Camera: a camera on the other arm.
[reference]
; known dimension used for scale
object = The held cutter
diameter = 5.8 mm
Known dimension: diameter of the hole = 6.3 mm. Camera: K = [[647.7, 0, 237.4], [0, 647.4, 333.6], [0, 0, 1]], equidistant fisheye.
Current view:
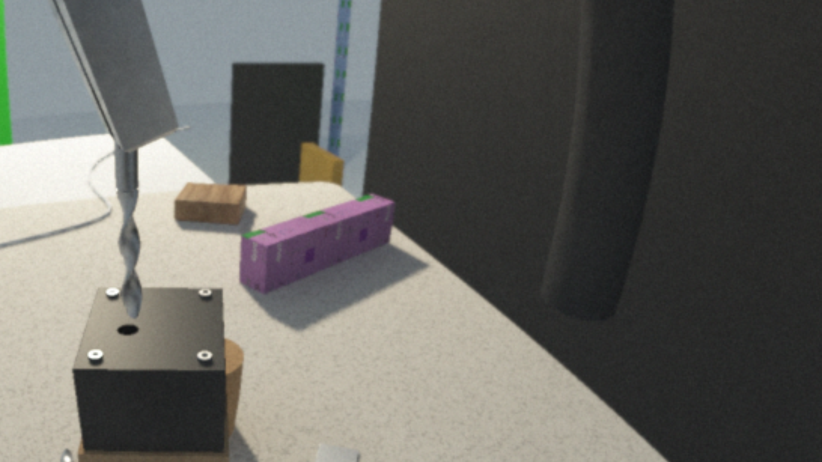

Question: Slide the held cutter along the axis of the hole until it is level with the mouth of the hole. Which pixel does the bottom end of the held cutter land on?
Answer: [134, 342]

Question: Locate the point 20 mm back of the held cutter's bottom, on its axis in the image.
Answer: [129, 245]

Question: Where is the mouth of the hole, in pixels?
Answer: [127, 329]

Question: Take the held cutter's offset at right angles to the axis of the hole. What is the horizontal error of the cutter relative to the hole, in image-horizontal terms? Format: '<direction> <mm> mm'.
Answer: right 1.5 mm

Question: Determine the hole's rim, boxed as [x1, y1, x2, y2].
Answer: [116, 324, 139, 335]

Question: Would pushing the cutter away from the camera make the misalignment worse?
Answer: No

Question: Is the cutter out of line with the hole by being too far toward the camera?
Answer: Yes

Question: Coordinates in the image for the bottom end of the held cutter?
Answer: [132, 313]

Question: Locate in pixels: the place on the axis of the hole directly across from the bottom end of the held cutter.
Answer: [126, 301]
